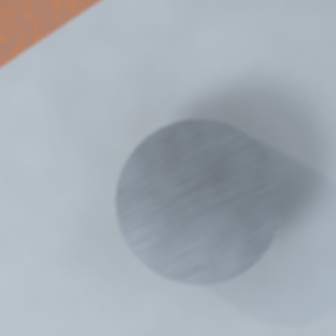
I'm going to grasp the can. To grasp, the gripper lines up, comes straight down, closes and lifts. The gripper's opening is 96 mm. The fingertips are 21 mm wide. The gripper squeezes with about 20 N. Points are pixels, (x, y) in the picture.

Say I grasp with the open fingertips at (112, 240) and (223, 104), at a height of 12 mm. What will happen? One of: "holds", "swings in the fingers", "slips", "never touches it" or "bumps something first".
holds
